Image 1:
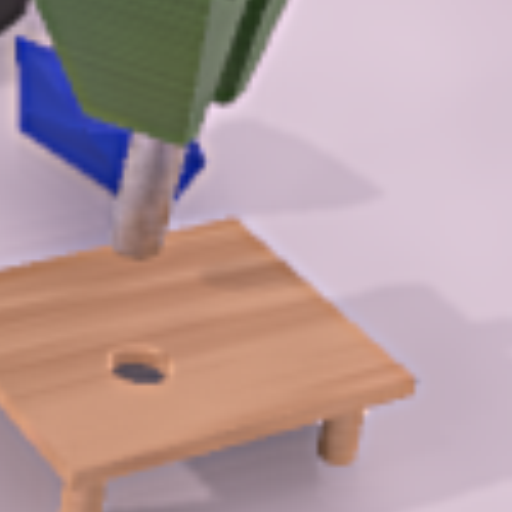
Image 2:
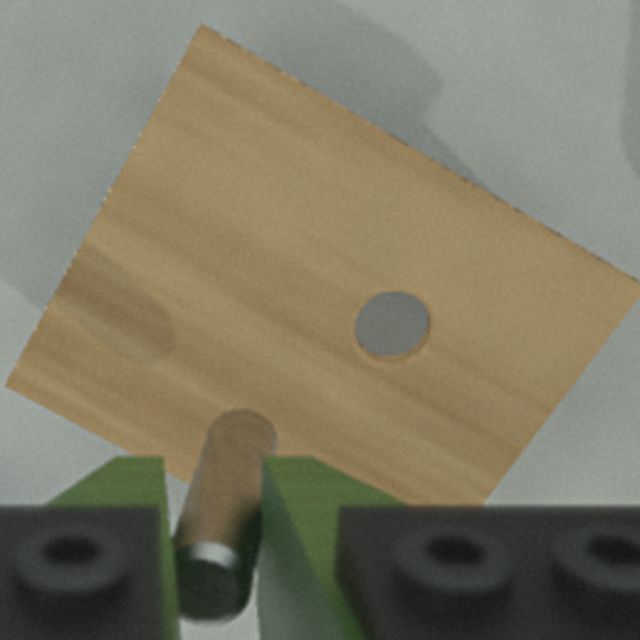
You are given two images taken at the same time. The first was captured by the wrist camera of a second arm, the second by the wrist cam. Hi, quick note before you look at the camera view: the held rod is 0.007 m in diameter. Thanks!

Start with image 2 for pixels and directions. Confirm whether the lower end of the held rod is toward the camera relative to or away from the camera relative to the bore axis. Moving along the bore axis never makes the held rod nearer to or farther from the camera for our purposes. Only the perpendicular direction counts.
Away

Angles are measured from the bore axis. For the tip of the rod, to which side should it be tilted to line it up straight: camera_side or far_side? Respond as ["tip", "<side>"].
["tip", "camera_side"]

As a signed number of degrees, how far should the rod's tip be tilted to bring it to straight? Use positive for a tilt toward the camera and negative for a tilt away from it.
+4°

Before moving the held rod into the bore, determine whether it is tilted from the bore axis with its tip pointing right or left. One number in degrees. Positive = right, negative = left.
4
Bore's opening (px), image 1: [140, 364]
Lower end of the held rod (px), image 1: [132, 249]
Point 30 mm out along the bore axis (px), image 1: [171, 152]
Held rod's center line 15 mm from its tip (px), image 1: [158, 147]
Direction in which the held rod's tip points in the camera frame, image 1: [-0.17, 0.87, 0.46]
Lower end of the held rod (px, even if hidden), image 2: [242, 439]
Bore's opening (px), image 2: [393, 328]
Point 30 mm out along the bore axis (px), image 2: [435, 451]
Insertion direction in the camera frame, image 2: [0.07, -0.40, 0.91]
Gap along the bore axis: 5 mm
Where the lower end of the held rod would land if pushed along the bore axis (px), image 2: [242, 418]
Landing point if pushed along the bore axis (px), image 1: [128, 285]
